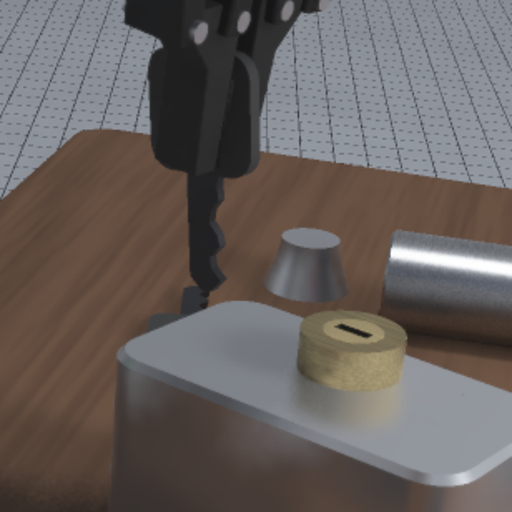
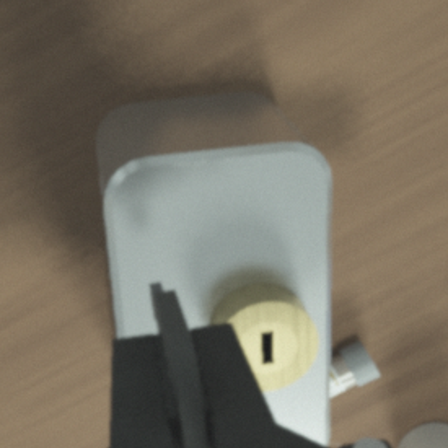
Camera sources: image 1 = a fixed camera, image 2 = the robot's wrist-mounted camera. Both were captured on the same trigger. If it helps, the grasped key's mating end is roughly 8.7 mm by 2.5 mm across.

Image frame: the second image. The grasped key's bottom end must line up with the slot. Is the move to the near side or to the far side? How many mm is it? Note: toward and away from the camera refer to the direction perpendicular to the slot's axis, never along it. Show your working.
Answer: The second image: tip at (156, 296), slot at (267, 348)
The first image: tip at (209, 289), slot at (353, 331)
Let g be the gap along the axis, d the offset away from the second image's camera, and s the offset to the right in the second image
s ≈ -20.4 mm
In the second image it looks -19.2 mm out along the axis: 0.58 g + 0.81 d + 0.07 s = -19.2
In the first image it looks 5.6 mm out along the axis: 0.92 g - 0.11 d + 0.36 s = 5.6
Solving: g = 10.5 mm, d = -29.5 mm
Answer: Far side, 29.5 mm
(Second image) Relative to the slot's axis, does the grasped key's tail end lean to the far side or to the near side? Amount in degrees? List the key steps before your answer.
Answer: If it were straight, the grasped key would be seen about 30° from end-on
It's seen about 22° from end-on
Its tail end leans 30 - 22 = 8° to the near side, so its tip points to the far side
Answer: Near side, 8°
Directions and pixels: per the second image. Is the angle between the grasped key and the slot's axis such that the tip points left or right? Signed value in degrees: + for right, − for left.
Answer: -2
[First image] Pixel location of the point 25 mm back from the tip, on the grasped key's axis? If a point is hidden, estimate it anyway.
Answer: (205, 182)
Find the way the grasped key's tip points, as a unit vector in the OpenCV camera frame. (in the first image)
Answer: [0.00, 0.93, 0.37]
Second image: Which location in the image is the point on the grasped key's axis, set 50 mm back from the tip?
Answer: (189, 411)
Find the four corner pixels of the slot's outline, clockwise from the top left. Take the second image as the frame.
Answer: (260, 332), (273, 330), (274, 363), (261, 365)
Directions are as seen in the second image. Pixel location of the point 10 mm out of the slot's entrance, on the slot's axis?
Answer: (277, 371)
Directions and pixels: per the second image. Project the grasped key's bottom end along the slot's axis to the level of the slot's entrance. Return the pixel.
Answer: (151, 274)
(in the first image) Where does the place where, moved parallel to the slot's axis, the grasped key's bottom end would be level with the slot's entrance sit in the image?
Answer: (206, 331)
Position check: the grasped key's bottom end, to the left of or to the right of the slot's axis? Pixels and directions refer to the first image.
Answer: Left
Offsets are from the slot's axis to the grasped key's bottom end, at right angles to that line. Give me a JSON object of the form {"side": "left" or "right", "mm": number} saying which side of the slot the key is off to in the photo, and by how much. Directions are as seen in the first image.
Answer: {"side": "left", "mm": 34.5}
